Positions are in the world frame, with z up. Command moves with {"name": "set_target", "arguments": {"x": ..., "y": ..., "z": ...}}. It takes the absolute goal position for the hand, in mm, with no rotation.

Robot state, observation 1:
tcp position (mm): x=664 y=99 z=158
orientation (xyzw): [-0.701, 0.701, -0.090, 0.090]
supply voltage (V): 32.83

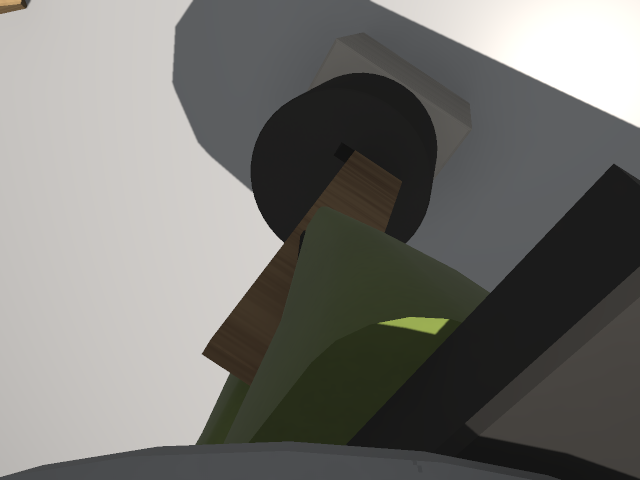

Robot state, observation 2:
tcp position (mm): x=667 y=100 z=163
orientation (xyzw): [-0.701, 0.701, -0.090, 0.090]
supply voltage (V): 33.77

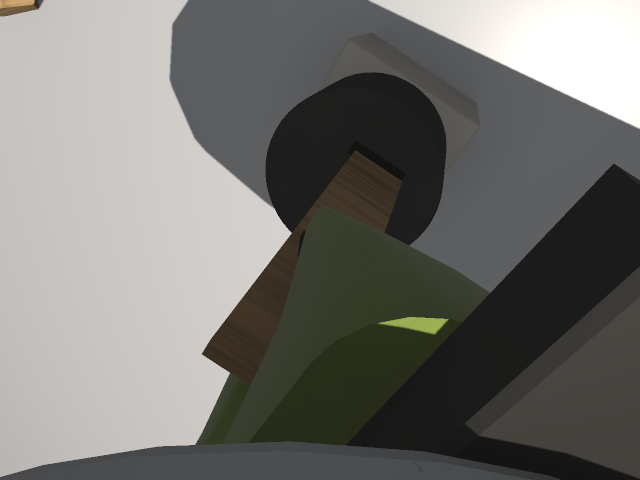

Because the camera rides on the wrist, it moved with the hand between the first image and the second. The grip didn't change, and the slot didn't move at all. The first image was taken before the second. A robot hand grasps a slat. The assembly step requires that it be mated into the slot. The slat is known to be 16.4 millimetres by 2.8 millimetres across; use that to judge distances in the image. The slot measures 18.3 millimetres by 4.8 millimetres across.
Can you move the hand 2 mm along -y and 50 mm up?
{"name": "set_target", "arguments": {"x": 667, "y": 98, "z": 213}}

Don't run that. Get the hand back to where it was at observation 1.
{"name": "set_target", "arguments": {"x": 664, "y": 99, "z": 158}}
